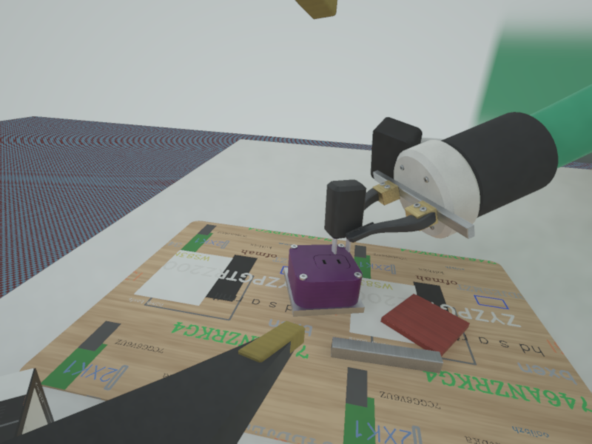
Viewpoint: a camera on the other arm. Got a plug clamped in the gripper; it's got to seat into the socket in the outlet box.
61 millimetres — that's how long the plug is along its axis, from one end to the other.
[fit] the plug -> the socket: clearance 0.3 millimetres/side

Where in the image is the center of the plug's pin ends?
(340, 251)

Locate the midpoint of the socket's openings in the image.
(331, 261)

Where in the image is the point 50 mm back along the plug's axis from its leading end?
(345, 196)

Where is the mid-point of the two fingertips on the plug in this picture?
(340, 230)

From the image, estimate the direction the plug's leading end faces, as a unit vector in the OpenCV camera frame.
[-0.02, 0.91, 0.40]

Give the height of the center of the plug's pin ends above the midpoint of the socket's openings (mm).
8 mm

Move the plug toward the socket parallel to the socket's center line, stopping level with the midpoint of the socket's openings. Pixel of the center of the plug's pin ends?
(339, 260)

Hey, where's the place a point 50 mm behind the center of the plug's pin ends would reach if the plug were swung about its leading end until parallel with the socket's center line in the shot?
(348, 196)

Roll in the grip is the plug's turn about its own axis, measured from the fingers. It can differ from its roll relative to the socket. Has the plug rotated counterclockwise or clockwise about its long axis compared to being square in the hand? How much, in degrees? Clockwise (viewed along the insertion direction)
Can't tell exactly from this view: probably between 10.0° clockwise and 18.0° counterclockwise. I'd look again from closer, or from another side.

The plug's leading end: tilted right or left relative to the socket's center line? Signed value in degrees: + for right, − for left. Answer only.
+2.3

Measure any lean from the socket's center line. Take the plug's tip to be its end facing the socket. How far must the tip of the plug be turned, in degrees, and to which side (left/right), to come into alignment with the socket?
2.3 degrees, left

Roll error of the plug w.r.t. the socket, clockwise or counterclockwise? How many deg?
Can't tell exactly from this view: probably between 2.0° clockwise and 26.0° counterclockwise. A closer look or another angle would help.

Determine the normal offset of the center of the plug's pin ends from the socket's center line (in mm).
8 mm
